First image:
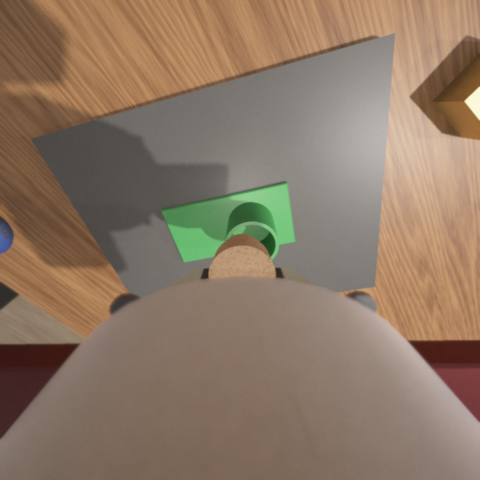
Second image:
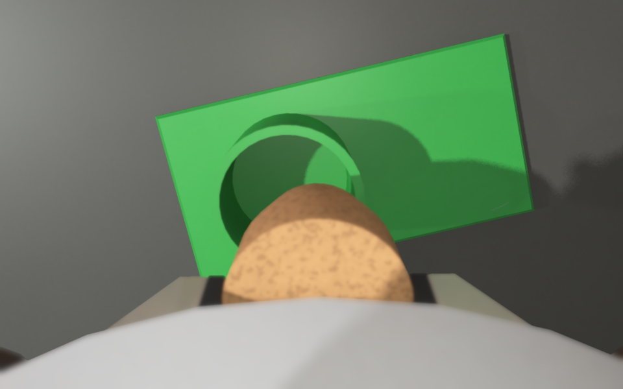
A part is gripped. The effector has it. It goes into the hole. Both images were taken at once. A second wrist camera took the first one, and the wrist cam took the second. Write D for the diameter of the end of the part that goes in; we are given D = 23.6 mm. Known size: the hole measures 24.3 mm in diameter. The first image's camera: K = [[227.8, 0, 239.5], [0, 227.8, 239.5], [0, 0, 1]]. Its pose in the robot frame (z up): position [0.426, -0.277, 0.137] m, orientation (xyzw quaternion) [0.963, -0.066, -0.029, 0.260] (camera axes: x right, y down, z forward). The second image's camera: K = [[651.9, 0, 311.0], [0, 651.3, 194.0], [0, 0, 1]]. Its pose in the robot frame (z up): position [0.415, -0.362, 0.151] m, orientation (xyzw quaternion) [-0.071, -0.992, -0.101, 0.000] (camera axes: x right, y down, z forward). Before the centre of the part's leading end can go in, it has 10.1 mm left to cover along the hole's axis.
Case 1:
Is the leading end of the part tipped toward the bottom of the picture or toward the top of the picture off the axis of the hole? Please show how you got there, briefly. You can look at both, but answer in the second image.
Leading end at (316, 234)
20 mm back along its center line: (317, 295)
If it were straight, that would be at (320, 273)
The difference has a component of 23.0 px toward the bottom of the picture
At about 7.08 px/mm, that's 23.0 / 7.08 = 3.2 mm
Its rear end leans asin(3.2 / 20) = 9° that way, so its leading end points toward the top of the picture
Answer: Up
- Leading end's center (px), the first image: (241, 251)
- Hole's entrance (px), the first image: (251, 246)
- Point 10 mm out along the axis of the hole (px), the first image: (252, 257)
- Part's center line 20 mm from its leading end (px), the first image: (242, 272)
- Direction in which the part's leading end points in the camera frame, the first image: [0.00, -0.36, 0.93]
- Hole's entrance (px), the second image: (287, 202)
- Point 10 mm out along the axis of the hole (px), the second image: (286, 215)
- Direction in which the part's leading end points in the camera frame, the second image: [0.00, -0.36, 0.93]
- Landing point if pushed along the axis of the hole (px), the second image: (315, 219)
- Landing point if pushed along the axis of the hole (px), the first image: (242, 240)
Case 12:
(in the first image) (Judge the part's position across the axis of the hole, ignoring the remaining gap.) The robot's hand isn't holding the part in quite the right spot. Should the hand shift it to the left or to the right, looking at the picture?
It should shift it to the right.
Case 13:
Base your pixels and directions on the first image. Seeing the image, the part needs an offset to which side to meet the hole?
The right
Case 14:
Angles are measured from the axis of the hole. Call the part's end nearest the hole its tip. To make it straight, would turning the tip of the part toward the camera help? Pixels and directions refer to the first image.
Yes
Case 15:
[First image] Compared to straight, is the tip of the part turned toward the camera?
No
